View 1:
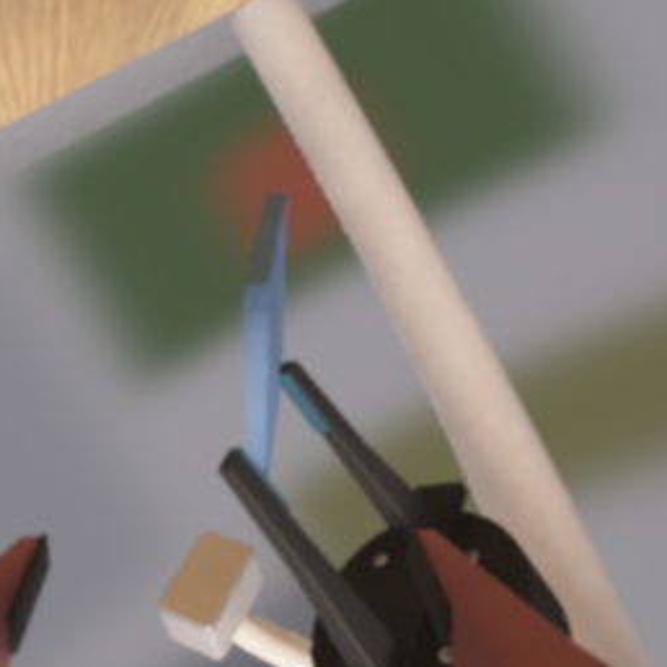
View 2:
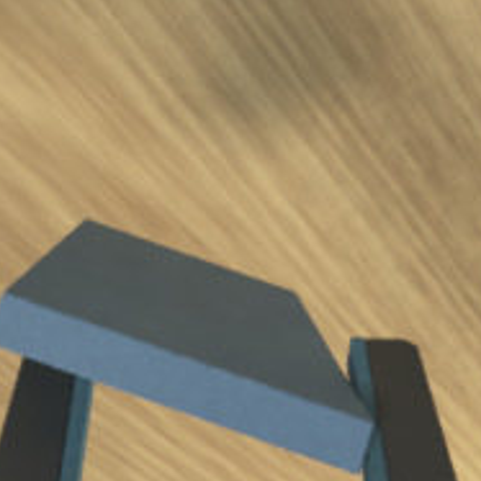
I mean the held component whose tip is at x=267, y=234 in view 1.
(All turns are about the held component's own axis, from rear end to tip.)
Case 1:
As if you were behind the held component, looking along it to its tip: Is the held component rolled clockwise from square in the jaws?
Yes
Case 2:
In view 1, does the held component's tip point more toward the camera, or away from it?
Toward
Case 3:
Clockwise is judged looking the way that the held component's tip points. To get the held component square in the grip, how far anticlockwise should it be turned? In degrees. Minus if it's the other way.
17
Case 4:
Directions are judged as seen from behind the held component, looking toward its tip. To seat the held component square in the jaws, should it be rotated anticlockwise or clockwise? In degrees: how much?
Anticlockwise, 17 deg
